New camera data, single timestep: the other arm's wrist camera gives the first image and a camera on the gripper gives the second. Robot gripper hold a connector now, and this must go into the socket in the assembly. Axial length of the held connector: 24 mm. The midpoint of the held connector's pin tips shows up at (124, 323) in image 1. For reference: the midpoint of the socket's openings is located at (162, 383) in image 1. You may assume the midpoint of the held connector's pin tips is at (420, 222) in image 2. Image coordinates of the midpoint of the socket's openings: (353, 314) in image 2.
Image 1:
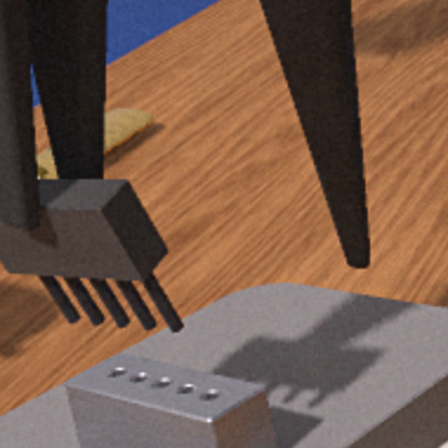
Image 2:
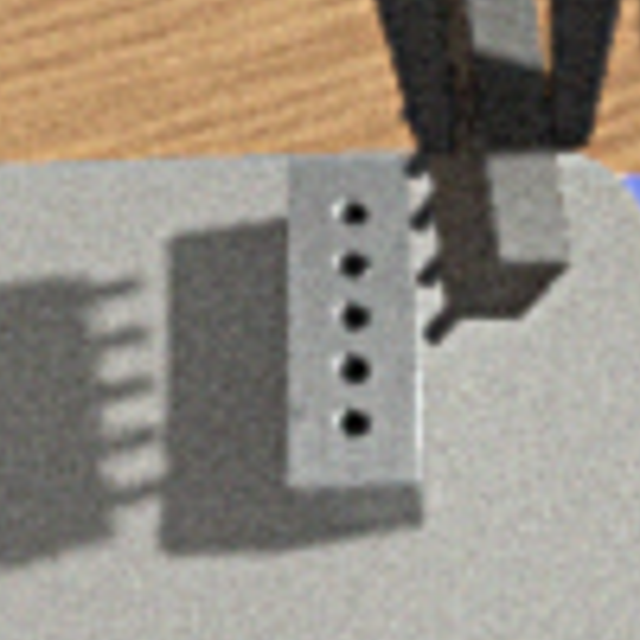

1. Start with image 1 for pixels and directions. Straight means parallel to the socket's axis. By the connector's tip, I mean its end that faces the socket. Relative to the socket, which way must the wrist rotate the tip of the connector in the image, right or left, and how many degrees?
Left, 16 degrees
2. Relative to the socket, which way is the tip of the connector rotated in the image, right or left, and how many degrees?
Right, 16 degrees
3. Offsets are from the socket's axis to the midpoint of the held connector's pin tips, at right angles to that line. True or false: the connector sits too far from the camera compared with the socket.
False
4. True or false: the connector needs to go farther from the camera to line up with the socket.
True
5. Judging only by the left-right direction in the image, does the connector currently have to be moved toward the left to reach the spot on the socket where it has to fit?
No
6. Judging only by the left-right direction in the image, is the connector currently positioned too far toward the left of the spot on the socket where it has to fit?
Yes
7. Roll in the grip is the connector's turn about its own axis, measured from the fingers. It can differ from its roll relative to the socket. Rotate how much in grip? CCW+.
-5°
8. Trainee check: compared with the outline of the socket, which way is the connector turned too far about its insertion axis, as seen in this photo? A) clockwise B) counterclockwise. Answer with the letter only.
B
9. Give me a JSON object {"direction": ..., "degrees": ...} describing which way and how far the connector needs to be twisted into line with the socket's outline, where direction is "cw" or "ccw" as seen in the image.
{"direction": "cw", "degrees": 5}
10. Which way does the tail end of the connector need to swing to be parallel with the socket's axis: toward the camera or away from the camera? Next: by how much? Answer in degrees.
away, 12°
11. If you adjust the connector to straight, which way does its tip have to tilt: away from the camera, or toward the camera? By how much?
Toward the camera, 12 degrees
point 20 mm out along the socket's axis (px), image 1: (135, 258)
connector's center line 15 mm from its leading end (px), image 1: (73, 242)
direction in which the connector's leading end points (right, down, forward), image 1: [0.35, 0.76, 0.55]
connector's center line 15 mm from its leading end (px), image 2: (478, 150)
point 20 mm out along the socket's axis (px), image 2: (338, 220)
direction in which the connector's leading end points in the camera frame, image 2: [-0.32, 0.42, 0.85]
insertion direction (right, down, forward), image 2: [0.03, 0.45, 0.89]
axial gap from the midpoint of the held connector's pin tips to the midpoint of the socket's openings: 13 mm
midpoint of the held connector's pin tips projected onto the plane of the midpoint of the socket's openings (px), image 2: (425, 283)
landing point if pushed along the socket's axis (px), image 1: (142, 405)
